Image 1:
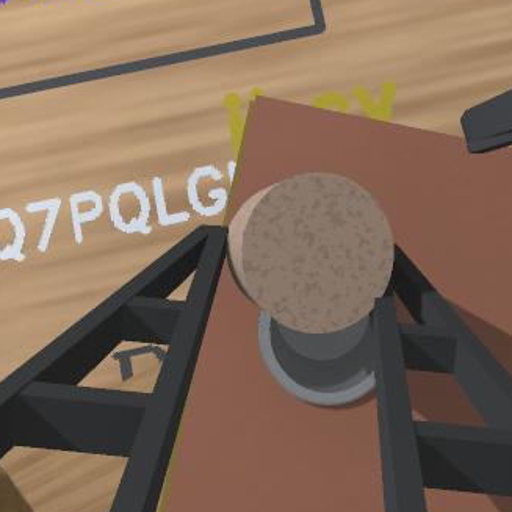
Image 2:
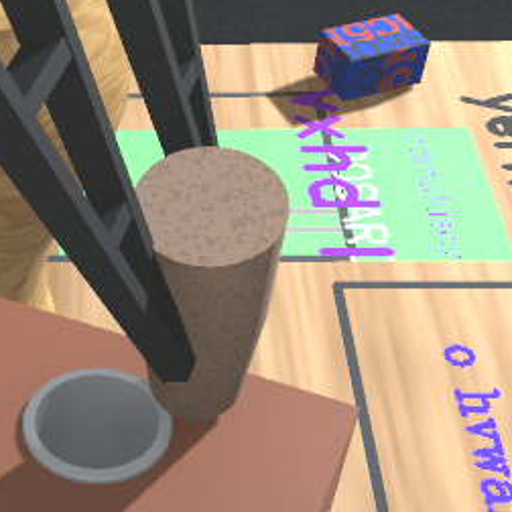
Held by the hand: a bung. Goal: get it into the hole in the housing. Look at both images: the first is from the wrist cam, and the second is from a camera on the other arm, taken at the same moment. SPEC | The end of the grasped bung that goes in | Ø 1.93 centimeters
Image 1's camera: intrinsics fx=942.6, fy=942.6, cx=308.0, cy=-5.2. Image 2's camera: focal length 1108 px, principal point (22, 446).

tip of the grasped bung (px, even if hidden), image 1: (267, 244)
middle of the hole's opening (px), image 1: (328, 330)
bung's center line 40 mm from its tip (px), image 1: (315, 250)
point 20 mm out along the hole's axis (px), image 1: (332, 343)
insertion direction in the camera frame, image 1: [-0.01, 0.24, 0.97]
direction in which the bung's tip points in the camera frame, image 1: [-0.20, 0.23, 0.95]
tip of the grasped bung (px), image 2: (195, 380)
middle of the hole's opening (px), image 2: (96, 420)
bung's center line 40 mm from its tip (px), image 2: (208, 216)
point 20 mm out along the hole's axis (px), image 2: (98, 330)
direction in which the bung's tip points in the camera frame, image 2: [0.09, 0.49, 0.87]
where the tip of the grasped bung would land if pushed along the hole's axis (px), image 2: (194, 387)
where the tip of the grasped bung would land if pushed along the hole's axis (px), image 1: (267, 244)
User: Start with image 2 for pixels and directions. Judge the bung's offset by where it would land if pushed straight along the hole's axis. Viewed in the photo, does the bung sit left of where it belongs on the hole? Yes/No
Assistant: No
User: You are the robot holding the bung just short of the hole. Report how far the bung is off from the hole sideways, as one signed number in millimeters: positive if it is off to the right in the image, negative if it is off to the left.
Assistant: +15 mm
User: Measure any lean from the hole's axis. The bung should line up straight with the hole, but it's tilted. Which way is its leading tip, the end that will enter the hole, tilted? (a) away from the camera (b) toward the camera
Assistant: a
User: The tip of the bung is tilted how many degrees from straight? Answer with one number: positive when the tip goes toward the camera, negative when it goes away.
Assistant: -11°
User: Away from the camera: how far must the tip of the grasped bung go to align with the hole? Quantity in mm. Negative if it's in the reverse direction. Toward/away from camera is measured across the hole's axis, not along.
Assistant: -9
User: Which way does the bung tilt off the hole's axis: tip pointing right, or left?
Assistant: right
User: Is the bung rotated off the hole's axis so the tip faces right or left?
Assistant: right
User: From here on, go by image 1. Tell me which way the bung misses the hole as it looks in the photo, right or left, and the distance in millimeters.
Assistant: Left, 11 millimeters
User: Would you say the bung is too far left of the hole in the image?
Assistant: Yes
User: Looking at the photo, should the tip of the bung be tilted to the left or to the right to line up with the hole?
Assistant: To the right.
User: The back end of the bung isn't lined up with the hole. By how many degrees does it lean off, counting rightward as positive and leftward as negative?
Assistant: +11°
